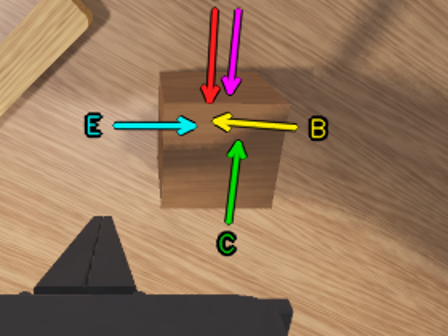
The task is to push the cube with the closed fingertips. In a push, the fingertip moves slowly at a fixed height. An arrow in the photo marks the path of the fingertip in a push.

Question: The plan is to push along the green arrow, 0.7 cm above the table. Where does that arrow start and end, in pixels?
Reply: From (228, 221) to (238, 143)

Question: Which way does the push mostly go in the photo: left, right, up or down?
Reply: up

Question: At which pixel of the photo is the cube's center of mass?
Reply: (211, 135)

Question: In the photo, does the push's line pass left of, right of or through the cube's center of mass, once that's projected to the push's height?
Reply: Right of it

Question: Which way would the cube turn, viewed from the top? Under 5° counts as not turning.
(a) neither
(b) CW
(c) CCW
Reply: c
